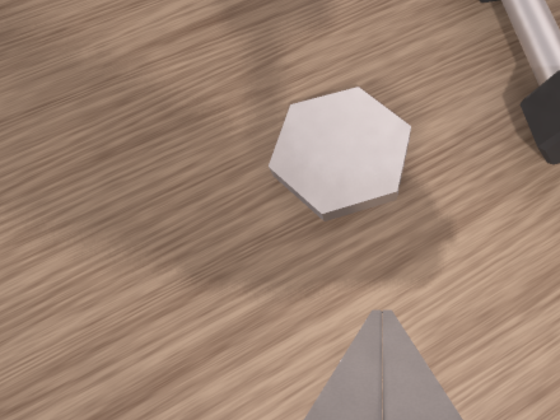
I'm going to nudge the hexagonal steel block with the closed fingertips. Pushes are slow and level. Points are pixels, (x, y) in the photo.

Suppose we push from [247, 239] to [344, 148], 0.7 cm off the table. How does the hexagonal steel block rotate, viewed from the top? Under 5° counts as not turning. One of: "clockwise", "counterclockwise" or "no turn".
no turn
